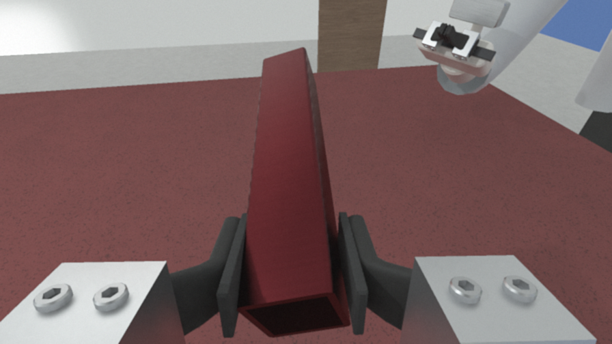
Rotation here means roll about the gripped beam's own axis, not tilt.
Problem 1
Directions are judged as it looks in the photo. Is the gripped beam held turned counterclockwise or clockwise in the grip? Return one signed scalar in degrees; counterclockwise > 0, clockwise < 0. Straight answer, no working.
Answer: 16
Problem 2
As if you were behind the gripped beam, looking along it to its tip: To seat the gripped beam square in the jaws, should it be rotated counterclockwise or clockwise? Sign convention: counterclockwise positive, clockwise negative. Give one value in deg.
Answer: -16
